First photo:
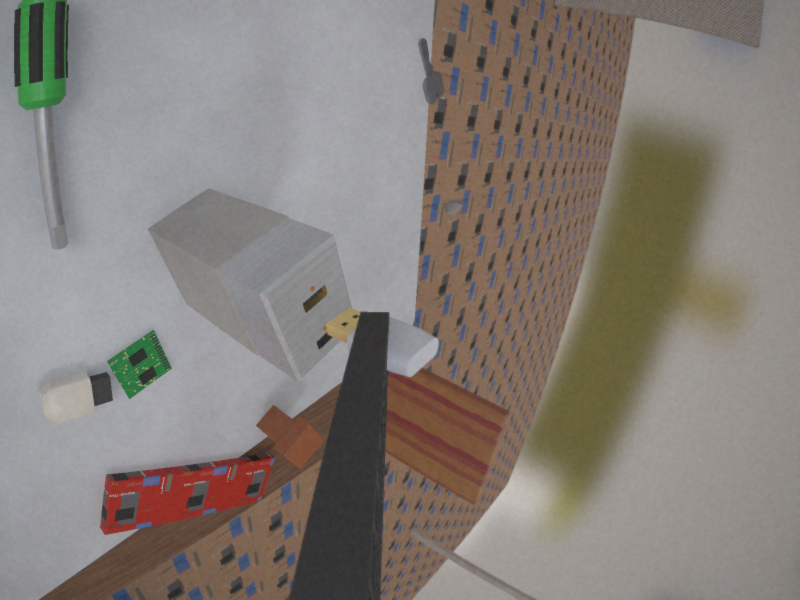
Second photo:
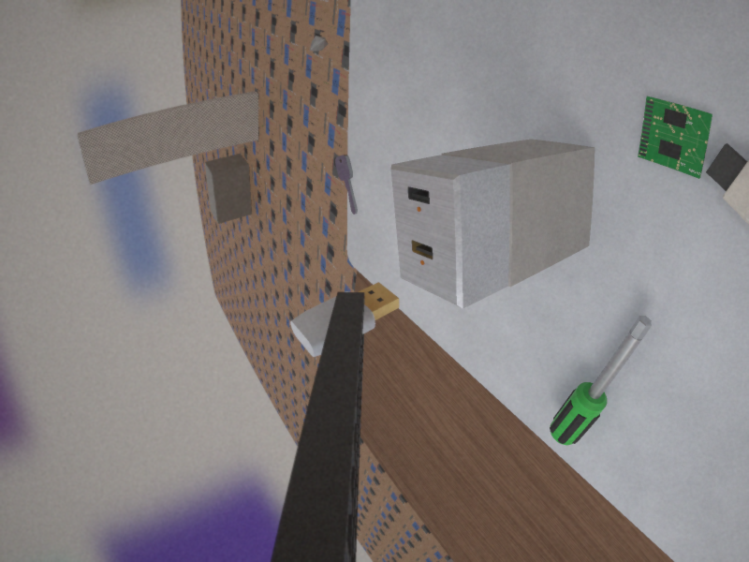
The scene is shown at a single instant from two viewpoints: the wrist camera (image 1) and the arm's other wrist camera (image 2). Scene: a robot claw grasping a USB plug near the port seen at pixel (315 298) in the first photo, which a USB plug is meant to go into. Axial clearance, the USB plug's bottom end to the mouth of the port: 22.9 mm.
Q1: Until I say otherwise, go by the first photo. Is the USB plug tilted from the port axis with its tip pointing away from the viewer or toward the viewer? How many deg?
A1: Away, 4°

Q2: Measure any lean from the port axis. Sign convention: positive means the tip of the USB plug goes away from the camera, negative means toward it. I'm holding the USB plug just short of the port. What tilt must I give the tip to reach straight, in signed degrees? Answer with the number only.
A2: -4

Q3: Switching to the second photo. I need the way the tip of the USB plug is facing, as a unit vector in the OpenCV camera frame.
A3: [0.81, -0.40, 0.42]

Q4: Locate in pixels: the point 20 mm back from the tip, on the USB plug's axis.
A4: [341, 318]

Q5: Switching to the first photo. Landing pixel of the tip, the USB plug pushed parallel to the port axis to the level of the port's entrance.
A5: [294, 297]

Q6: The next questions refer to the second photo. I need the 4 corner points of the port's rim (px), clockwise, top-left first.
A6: [411, 239], [432, 247], [433, 260], [412, 251]

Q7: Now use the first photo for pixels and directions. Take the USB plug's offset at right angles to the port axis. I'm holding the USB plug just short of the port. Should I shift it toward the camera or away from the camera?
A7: I should shift it away from the camera.

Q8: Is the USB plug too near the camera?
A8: Yes

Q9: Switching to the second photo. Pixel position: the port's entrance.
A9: [422, 249]

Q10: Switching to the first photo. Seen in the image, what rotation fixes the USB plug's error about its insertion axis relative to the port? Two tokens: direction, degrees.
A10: anticlockwise 11

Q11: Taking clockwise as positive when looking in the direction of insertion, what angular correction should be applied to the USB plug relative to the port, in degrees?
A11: -11°

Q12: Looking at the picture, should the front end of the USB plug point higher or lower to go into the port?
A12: higher

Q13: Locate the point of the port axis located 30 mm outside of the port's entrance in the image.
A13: [374, 328]

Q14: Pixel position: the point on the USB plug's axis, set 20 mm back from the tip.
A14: [383, 340]

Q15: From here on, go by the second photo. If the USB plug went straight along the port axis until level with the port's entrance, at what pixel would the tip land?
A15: [437, 274]

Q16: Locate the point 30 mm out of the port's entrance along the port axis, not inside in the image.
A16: [356, 273]

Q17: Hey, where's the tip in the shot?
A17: [389, 294]

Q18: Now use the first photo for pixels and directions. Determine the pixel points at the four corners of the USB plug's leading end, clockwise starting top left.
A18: [325, 323], [350, 307], [351, 318], [327, 334]

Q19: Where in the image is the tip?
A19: [338, 320]

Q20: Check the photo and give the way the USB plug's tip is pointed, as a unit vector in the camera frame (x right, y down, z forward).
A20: [-0.78, -0.29, 0.55]

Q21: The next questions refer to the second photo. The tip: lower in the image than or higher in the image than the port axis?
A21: Lower

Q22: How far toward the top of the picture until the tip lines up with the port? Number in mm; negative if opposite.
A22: 11.1
